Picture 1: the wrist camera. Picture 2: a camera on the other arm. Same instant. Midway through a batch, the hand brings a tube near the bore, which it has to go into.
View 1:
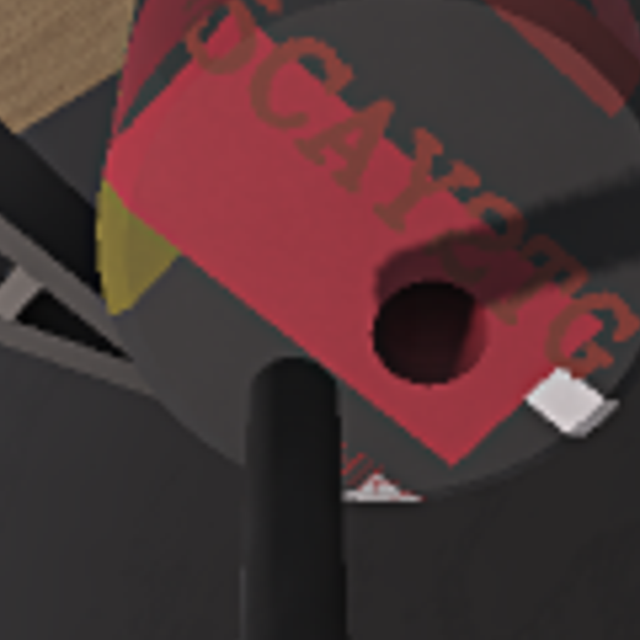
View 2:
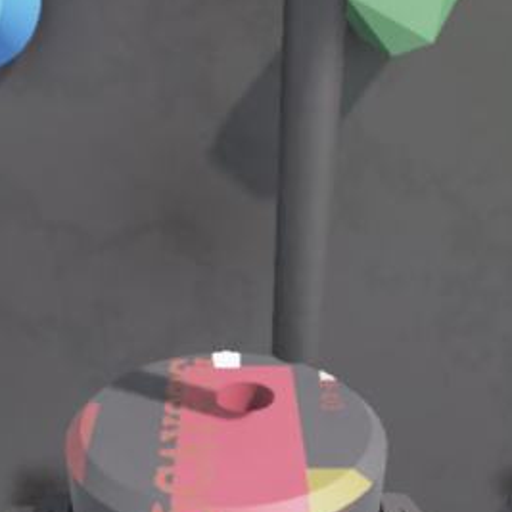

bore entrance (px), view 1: (430, 333)
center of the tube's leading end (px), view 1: (293, 397)
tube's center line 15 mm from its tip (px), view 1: (293, 518)
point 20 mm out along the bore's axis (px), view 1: (447, 480)
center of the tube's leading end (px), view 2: (296, 352)
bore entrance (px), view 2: (245, 396)
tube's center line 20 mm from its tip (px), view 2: (305, 184)
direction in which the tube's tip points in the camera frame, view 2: [0.00, 0.85, 0.52]
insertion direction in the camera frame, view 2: [0.00, 0.85, 0.52]
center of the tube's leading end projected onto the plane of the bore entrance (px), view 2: (292, 426)
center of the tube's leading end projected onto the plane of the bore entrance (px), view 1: (293, 325)

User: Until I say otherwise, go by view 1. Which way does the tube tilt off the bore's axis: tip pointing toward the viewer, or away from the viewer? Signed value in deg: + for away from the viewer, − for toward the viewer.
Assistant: 0.0

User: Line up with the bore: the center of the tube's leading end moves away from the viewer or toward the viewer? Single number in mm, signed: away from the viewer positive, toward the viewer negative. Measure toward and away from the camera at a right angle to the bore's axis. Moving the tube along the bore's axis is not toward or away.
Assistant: 1
